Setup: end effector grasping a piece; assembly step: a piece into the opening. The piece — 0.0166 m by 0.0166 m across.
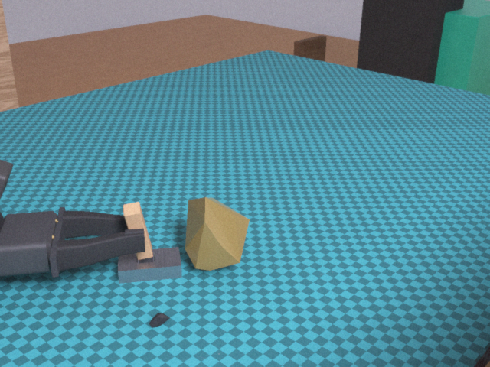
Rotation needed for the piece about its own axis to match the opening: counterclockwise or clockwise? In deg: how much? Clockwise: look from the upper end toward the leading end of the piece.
Unclear from this view: somewhere between 14 degrees clockwise and 15 degrees counterclockwise. A closer look or another angle would help.

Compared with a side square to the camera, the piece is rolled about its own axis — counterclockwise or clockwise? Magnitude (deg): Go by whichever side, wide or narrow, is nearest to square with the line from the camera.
Hard to tell from this view: probably between 12 degrees clockwise and 17 degrees counterclockwise. A closer look or another angle would help.

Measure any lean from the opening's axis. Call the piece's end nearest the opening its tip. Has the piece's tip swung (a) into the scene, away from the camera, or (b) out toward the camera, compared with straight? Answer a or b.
a

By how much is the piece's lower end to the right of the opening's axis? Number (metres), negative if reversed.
-0.0003

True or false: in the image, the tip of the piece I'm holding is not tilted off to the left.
True

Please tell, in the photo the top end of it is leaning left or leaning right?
left
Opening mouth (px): (145, 257)
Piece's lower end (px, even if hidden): (144, 253)
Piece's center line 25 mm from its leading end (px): (140, 237)
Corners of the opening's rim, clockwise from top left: (136, 254), (153, 252), (154, 261), (137, 263)
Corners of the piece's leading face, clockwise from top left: (137, 249), (151, 246), (152, 257), (138, 259)
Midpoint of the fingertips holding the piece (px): (144, 232)
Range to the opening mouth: 64.7 cm
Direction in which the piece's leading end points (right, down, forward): [0.07, 0.72, 0.69]
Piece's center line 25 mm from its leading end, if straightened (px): (143, 233)
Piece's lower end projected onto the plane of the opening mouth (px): (145, 258)
